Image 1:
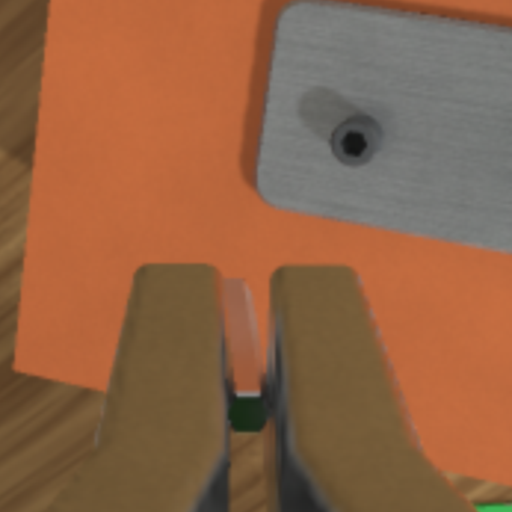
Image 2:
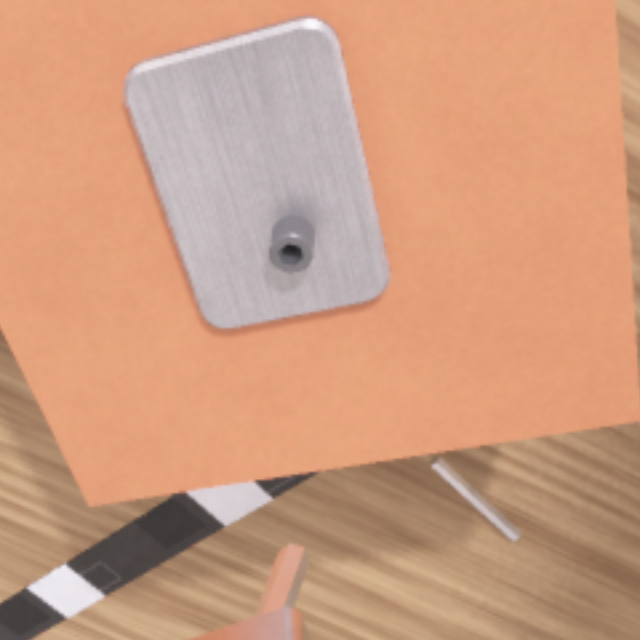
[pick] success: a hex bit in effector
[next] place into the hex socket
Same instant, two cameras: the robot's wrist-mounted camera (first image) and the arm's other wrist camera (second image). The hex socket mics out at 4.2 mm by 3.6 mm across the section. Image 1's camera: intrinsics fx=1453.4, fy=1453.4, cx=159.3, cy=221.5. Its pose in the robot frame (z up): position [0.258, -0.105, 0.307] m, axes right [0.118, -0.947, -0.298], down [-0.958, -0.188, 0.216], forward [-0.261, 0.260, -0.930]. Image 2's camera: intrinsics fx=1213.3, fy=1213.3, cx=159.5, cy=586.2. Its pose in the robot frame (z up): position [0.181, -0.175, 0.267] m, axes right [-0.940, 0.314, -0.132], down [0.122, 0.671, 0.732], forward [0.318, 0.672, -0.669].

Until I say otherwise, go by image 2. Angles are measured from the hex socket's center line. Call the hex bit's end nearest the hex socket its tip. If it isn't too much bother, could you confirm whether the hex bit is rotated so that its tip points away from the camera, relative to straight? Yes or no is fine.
Yes
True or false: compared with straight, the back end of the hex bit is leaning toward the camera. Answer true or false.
true
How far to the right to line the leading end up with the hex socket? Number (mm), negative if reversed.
-4.4
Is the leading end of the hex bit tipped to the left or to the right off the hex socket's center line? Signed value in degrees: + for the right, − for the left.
9
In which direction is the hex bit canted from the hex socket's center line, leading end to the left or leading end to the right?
Right
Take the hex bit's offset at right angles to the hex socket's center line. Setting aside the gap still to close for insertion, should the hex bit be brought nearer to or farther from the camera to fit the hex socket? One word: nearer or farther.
farther
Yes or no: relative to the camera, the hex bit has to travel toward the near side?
No
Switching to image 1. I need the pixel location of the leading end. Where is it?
(233, 293)
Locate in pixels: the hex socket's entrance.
(353, 143)
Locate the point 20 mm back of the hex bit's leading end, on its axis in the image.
(239, 346)
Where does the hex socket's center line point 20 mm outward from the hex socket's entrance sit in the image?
(327, 168)
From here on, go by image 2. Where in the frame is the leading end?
(294, 556)
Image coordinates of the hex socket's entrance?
(290, 254)
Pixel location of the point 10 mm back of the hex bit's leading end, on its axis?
(278, 600)
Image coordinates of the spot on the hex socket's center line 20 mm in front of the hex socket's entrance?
(282, 328)
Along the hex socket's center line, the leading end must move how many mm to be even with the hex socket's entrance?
67.8 mm
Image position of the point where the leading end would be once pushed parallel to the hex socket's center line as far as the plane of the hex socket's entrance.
(319, 249)
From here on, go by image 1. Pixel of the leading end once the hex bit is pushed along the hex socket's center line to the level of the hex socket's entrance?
(348, 173)
